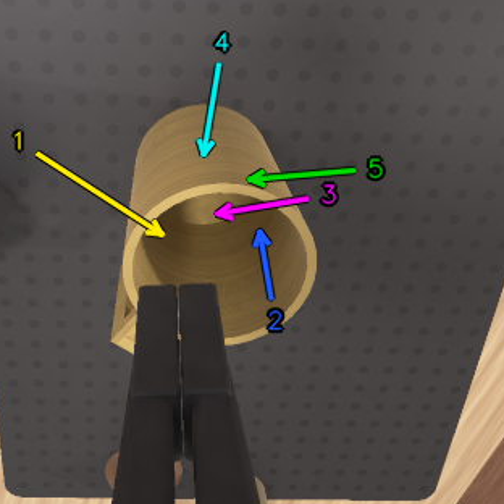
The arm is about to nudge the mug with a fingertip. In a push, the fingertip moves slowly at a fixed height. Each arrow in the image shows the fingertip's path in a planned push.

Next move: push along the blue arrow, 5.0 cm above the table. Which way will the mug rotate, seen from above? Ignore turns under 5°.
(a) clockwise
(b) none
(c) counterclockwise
c
